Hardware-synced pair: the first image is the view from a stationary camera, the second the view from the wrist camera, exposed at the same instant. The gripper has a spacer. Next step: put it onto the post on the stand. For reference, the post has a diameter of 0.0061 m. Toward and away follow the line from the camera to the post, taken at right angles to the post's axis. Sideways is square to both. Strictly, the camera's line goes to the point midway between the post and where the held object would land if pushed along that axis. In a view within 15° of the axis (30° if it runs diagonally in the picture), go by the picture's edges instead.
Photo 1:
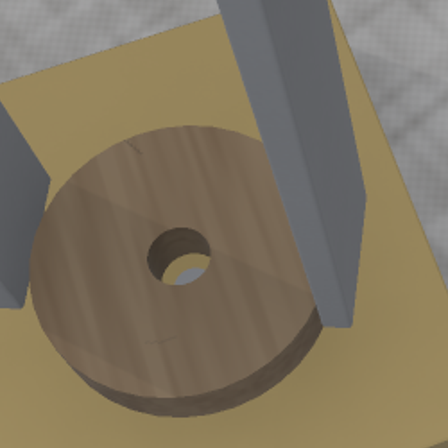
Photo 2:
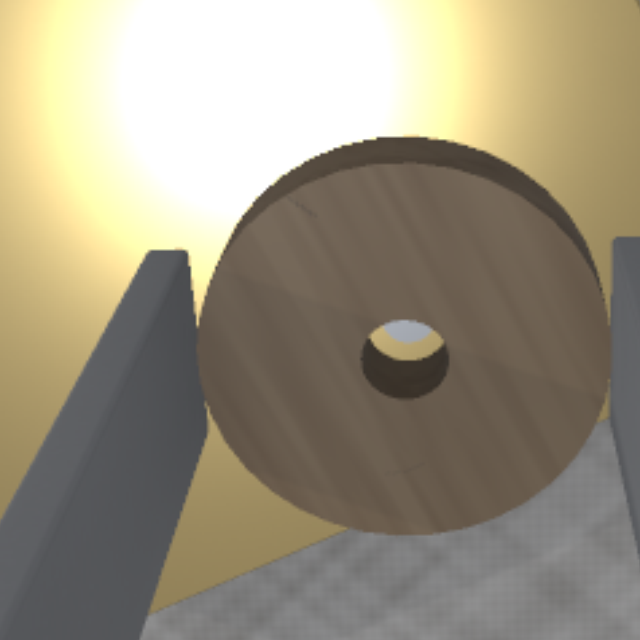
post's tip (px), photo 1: (194, 286)
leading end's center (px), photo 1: (192, 281)
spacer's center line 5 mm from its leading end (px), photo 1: (185, 267)
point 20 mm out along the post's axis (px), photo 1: (164, 229)
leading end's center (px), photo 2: (407, 323)
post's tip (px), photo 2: (408, 318)
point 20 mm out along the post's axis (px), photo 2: (401, 403)
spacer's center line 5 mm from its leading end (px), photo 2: (406, 342)
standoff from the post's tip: 1.6 mm
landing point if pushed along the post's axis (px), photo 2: (408, 317)
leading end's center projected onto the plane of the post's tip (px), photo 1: (194, 285)

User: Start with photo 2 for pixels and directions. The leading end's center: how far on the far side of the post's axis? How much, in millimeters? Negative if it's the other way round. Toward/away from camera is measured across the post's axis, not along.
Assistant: -0.1
